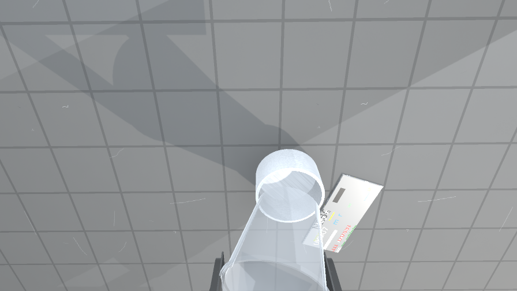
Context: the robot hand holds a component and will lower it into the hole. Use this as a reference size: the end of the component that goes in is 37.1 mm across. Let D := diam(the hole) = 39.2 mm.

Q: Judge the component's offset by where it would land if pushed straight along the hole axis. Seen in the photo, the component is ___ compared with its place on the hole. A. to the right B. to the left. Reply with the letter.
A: B

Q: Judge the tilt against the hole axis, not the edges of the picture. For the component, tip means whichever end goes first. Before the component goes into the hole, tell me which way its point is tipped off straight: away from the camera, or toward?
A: Toward

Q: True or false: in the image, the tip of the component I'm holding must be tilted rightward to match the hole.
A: False

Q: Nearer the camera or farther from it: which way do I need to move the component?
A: Nearer the camera.
